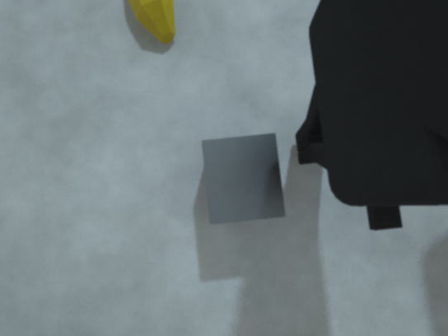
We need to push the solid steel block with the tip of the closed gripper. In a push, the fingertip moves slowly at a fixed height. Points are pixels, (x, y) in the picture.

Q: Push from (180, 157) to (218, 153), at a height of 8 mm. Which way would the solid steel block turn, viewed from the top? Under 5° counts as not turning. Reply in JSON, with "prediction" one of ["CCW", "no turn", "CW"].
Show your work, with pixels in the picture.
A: In the picture, it goes mostly right.
The center of mass is at (241, 181).
The push's line passes above the center of mass.
Pushing right, above the center of mass, turns it clockwise.
Answer: {"prediction": "CW"}
